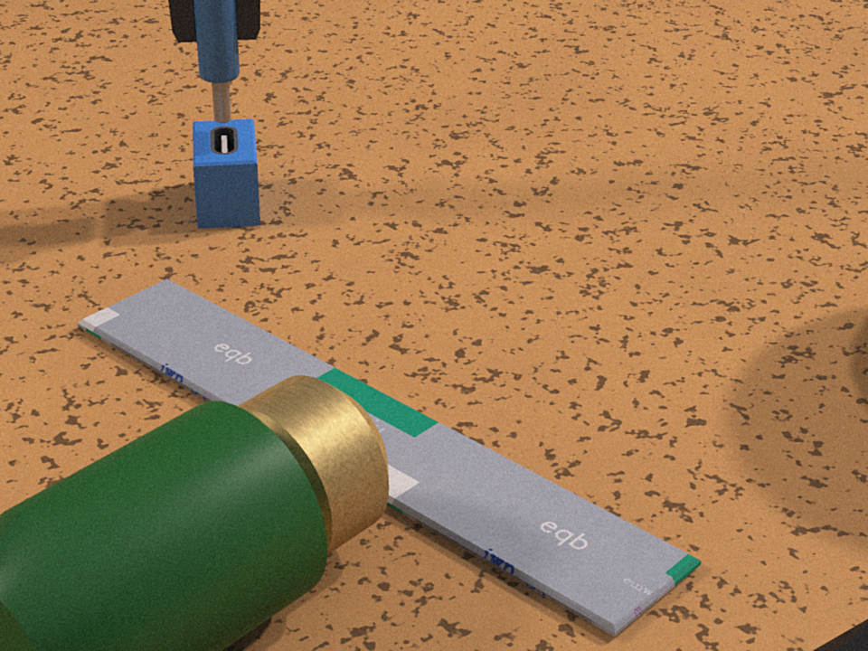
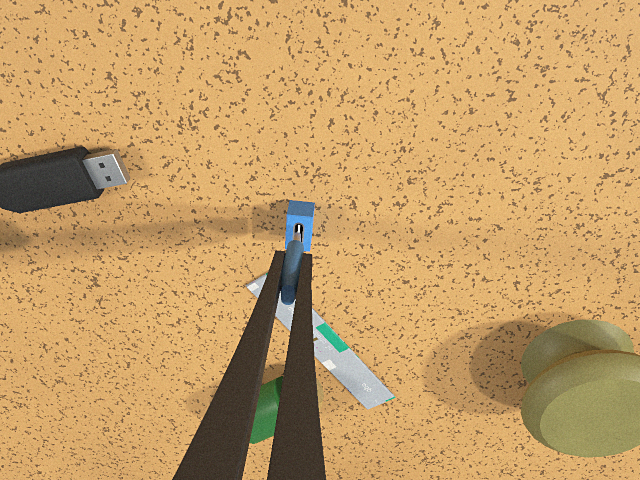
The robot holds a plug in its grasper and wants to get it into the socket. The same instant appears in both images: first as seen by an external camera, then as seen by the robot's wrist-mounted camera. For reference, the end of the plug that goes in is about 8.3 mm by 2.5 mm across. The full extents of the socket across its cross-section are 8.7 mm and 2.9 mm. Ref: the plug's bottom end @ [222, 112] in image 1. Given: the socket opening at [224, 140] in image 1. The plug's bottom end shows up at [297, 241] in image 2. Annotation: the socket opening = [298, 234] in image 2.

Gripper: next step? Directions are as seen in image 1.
It's lined up and straight, so slide it straight in.
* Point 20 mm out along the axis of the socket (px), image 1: [216, 13]
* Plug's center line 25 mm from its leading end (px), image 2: [289, 285]
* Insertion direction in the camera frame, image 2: [0.06, -0.56, 0.83]
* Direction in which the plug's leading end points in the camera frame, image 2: [0.06, -0.56, 0.83]
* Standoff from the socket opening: 4.6 mm
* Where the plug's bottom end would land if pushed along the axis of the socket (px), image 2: [298, 234]
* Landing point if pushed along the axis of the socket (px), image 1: [224, 140]
